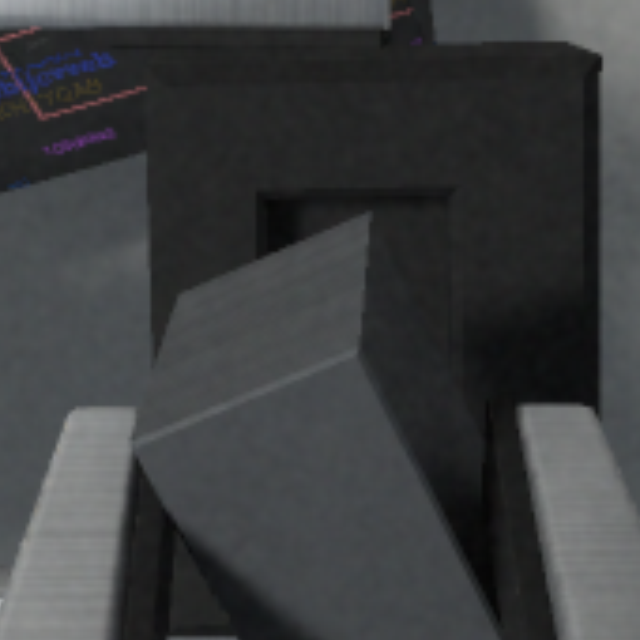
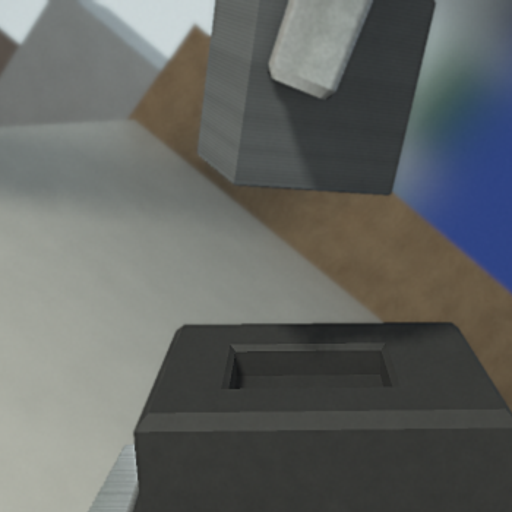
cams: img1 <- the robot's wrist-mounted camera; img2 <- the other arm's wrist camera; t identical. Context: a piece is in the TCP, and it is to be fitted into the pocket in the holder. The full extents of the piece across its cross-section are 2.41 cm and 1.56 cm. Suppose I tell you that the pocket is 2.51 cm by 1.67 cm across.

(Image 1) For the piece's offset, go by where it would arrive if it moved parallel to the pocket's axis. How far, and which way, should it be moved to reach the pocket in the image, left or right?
2 mm right
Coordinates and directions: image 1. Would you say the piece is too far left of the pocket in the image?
Yes
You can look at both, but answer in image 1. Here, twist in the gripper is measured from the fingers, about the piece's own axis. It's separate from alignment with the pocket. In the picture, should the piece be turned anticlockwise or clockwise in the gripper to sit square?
clockwise
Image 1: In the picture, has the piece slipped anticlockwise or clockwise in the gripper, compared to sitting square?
anticlockwise
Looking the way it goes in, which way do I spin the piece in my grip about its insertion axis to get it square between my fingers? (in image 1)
Clockwise
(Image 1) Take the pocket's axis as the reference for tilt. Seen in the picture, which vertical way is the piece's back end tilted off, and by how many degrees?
Down, 10°
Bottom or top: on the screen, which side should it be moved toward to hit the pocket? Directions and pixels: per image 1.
bottom
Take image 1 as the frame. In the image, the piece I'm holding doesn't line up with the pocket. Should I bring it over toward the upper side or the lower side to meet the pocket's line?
lower
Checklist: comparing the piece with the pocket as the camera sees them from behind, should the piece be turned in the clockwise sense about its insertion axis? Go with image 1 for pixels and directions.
Yes
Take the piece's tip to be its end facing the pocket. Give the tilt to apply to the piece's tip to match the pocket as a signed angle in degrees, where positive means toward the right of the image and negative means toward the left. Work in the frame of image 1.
-4°
